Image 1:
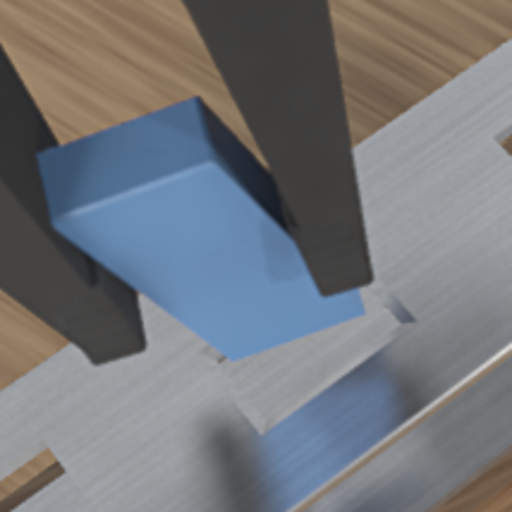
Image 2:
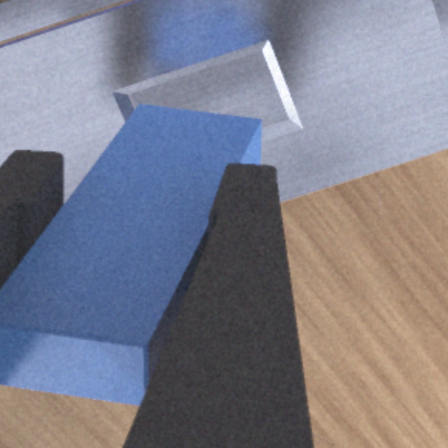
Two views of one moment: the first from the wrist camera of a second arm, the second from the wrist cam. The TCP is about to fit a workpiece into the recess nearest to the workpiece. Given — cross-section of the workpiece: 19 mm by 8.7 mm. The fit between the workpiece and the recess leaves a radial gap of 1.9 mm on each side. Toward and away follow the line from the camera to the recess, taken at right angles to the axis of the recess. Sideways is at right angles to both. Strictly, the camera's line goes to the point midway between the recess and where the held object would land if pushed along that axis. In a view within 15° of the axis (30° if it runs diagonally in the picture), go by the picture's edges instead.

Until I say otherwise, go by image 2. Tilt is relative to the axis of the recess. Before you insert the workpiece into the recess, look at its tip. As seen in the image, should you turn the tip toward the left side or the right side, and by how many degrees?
The left side, 8 degrees

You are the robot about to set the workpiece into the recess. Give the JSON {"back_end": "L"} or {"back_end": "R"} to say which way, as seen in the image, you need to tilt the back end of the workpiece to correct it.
{"back_end": "R"}

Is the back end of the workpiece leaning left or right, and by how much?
Left, 8°

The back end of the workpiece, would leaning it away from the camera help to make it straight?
No

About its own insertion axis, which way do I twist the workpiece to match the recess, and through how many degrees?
Counterclockwise, through 23 degrees.
